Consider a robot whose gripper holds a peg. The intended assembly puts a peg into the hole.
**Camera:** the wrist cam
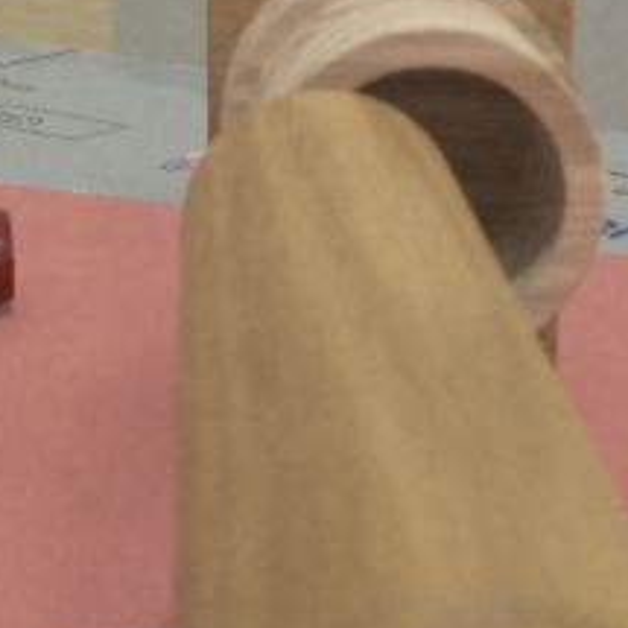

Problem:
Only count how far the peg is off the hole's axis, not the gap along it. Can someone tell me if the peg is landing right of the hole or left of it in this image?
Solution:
It's landing left of it.
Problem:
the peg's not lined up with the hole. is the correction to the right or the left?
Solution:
to the right
